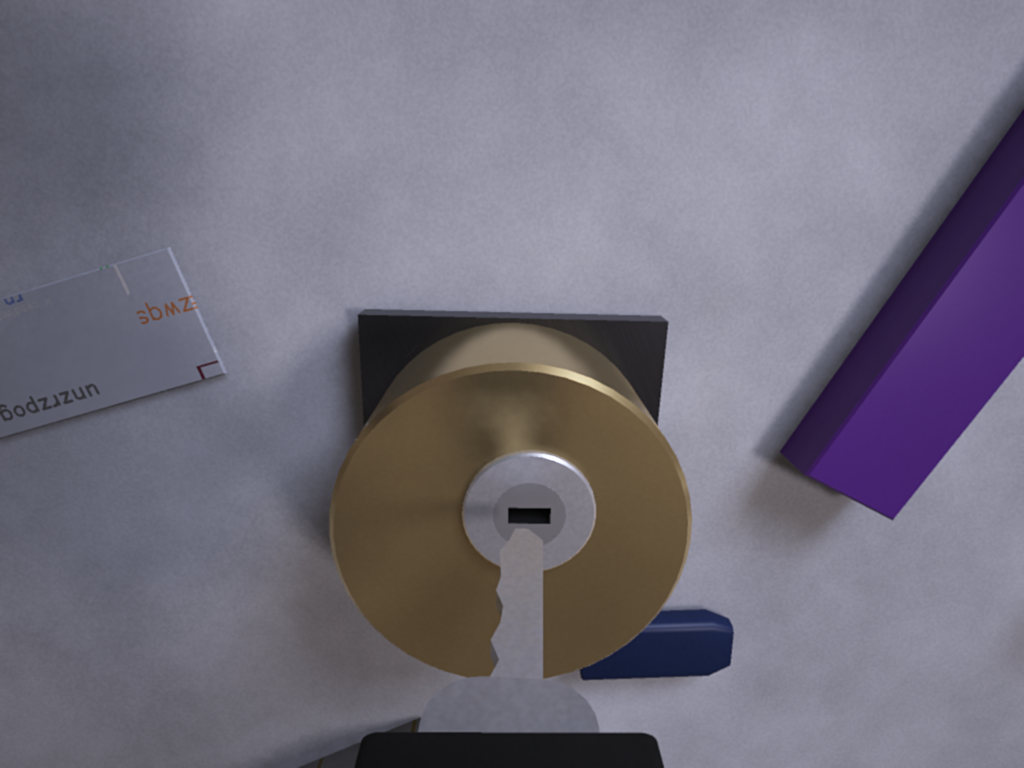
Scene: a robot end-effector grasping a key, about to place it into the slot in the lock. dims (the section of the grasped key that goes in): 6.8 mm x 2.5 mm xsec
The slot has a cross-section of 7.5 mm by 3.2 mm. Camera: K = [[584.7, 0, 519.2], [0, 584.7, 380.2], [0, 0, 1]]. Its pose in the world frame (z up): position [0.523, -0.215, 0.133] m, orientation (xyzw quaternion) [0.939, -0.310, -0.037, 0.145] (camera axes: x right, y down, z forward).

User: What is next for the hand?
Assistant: Tilt the key's back end 3° right, pivoting on its leading end. Shift the key 1.5 mm right and 1.5 mm to the far side. Then guide it straight in.

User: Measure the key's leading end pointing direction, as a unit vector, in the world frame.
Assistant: [0.06, -0.01, -1.00]

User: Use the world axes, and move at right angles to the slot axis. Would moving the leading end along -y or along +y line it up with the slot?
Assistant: -y

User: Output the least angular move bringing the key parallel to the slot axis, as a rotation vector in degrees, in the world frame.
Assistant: [1, 4, 0]
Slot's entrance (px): (529, 515)
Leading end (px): (521, 535)
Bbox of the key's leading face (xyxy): [515, 528, 528, 542]
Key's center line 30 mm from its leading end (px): (512, 688)
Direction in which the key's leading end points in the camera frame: [0.04, -0.32, 0.95]
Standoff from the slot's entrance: 8.6 mm
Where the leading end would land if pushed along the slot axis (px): (520, 508)
